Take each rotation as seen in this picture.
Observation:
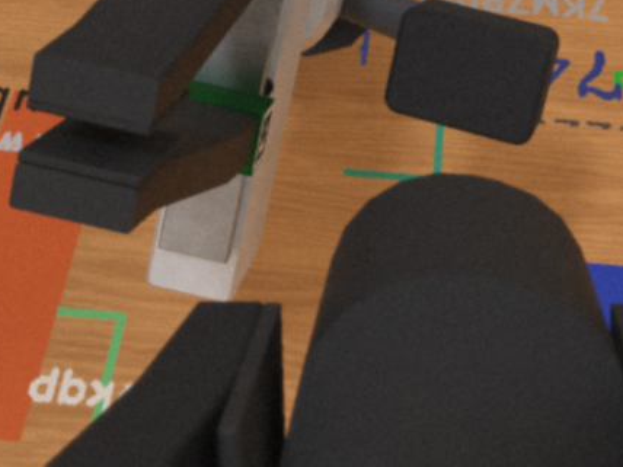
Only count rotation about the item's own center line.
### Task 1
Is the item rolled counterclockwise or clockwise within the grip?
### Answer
clockwise
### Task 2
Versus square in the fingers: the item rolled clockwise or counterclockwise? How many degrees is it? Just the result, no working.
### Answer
clockwise, 13.6°
